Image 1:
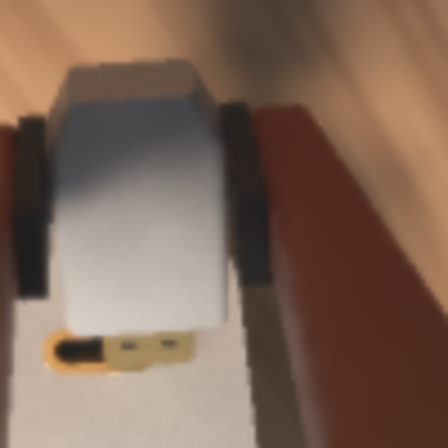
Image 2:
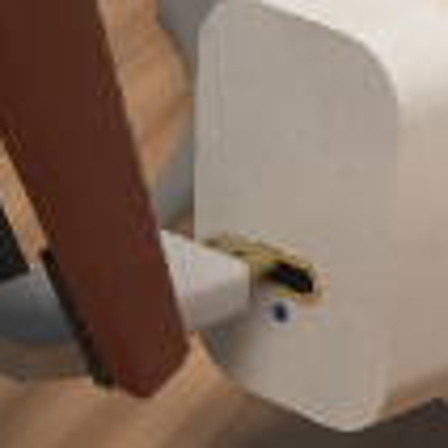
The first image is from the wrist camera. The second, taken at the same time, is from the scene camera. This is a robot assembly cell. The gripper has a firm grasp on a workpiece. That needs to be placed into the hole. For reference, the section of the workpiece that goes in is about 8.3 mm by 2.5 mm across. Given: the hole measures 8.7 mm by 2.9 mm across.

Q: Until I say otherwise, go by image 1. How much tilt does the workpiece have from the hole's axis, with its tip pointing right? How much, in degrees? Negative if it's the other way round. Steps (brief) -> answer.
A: Tip at (149, 355)
30 mm back along its center line: (133, 133)
If it were straight, that would be at (147, 131)
The difference has a component of 13.7 px left
At about 12.44 px/mm, that's 13.7 / 12.44 = 1.1 mm
Its back end leans asin(1.1 / 30) = 2° that way, so its tip points right
So: 2
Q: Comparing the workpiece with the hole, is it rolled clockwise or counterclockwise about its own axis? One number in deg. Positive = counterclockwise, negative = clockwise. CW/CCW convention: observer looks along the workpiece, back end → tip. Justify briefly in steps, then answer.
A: Across its tip, its midline runs from (104, 358) to (195, 352)
Matched to the hole, that would run from (104, 358) to (195, 352)
So it's rolled about 0°
So: 0
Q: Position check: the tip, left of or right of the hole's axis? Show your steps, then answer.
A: Tip at (149, 355), hole at (101, 350)
Gap along the axis ≈ 0.8 mm
Pushed straight in, it lands at (149, 360)
Its miss has a component of 48.5 px right
Scale that way ≈ 11.04 px/mm
Offset = 48.5 / 11.04 = 4.4 mm
So: Right
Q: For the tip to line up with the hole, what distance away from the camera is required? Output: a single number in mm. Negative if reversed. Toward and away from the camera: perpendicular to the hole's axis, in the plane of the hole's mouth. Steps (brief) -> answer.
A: Image 1: tip at (149, 355), hole at (101, 350)
Image 2: tip at (247, 251), hole at (283, 273)
Let g be the gap along the axis, d the offset away from image 1's camera, and s the offset to the right in image 1
s ≈ 4.4 mm
In image 1 it looks -0.6 mm out along the axis: 0.58 g + 0.81 d - 0.02 s = -0.6
In image 2 it looks -3.5 mm across the axis (down is positive): 0.83 d - 0.56 s = -3.5
Solving: g = 0.9 mm, d = -1.2 mm
So: 1.2
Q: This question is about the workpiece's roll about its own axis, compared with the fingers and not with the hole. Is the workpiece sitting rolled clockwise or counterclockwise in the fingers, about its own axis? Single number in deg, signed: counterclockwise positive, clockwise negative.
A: 0
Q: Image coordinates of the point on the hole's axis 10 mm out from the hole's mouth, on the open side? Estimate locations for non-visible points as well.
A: (98, 281)
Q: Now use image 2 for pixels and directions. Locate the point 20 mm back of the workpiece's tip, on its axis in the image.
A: (109, 304)
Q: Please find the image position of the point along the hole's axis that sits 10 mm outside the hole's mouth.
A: (213, 299)
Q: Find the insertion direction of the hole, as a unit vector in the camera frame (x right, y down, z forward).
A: [0.66, -0.32, 0.68]
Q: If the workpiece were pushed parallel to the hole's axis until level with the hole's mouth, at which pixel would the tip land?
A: (253, 249)
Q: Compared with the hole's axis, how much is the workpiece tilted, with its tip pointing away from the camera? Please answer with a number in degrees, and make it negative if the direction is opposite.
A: 2
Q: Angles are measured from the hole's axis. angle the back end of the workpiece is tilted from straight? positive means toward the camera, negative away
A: +2°
